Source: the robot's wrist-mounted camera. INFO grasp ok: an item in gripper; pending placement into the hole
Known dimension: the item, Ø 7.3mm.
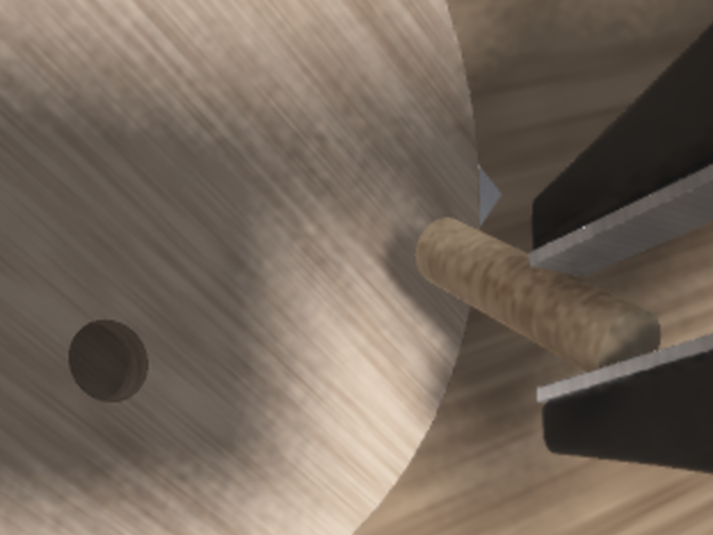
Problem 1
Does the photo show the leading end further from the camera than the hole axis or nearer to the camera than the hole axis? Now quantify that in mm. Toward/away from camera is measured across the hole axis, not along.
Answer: further, 34.9 mm

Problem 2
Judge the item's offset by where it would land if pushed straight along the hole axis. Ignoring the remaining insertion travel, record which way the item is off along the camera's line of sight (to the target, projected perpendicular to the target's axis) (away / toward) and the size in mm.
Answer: Away, 34.9 mm

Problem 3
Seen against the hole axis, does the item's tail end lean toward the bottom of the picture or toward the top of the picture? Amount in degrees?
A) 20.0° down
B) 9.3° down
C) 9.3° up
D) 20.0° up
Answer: A

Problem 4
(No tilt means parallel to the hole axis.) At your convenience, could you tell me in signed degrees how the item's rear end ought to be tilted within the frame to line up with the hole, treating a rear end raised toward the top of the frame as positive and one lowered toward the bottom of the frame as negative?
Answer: +20.0°
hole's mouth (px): (109, 361)
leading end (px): (442, 250)
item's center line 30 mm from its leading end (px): (606, 336)
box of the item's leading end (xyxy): [415, 217, 469, 283]
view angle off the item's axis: 35.3°

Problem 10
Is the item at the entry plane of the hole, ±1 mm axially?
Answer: no
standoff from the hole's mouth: 19.3 mm
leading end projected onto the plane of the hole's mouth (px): (355, 266)
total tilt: 20.8°
